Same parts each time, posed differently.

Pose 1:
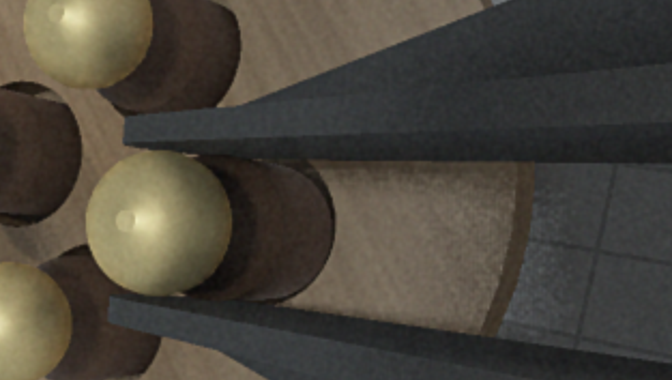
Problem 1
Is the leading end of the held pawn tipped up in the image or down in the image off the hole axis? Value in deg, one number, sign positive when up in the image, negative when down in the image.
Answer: 0
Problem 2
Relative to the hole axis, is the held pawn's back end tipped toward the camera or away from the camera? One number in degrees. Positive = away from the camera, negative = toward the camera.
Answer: 0

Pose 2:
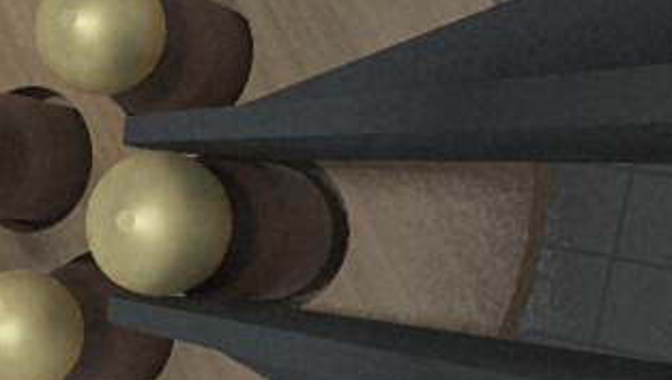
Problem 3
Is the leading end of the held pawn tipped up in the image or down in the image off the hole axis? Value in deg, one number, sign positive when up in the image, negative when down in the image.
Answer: 0
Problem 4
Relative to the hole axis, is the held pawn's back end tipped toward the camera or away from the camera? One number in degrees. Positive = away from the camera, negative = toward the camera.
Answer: 0

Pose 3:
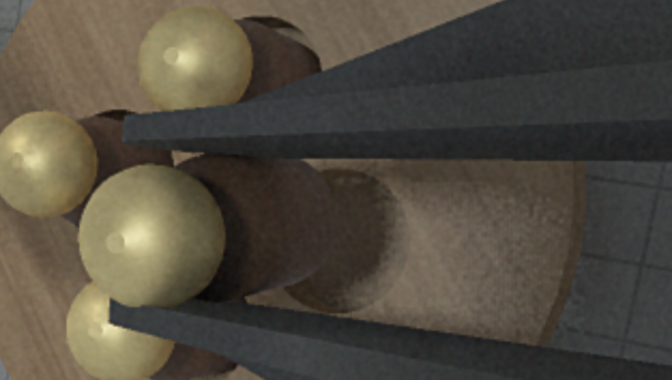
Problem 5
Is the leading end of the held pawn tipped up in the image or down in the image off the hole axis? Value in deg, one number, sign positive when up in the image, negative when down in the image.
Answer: +6
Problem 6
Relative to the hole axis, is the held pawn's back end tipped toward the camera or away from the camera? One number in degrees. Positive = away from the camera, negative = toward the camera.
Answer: +2

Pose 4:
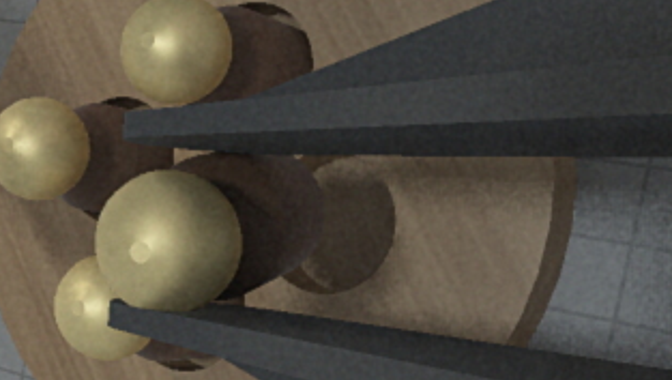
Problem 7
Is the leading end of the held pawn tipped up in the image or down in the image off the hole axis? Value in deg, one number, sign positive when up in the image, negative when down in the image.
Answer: +8
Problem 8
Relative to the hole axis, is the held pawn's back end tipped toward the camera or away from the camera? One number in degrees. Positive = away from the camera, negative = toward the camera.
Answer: -10

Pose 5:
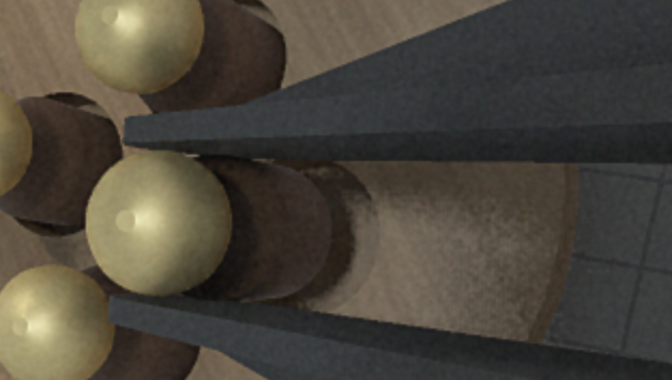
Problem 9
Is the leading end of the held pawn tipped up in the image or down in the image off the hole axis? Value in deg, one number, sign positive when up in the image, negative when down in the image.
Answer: +3

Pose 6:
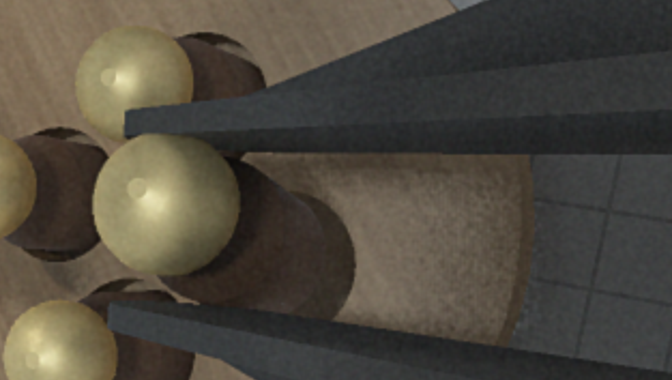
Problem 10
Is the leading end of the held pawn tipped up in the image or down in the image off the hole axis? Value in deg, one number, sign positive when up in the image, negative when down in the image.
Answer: -9
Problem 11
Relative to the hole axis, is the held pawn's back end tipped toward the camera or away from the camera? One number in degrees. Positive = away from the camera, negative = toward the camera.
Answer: -1

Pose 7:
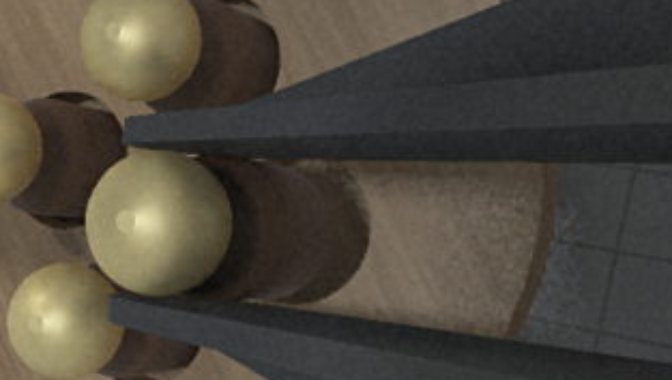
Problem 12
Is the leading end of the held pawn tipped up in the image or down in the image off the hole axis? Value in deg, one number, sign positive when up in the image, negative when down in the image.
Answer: 0
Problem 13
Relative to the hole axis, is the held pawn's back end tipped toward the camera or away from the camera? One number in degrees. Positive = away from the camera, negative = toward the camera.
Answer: 0

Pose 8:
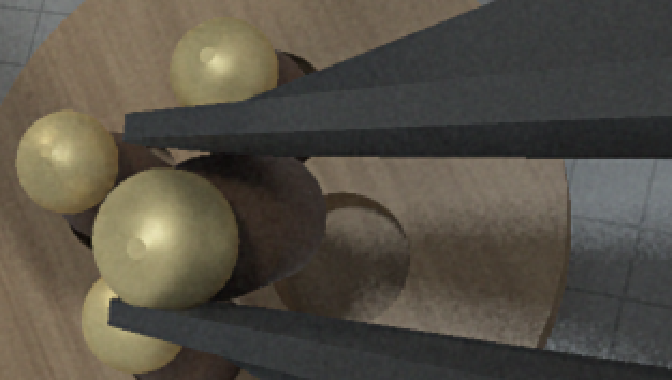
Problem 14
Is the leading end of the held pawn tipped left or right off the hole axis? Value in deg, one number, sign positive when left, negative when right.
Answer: -4
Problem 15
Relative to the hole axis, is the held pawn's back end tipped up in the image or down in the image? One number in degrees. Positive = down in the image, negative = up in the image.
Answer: +16
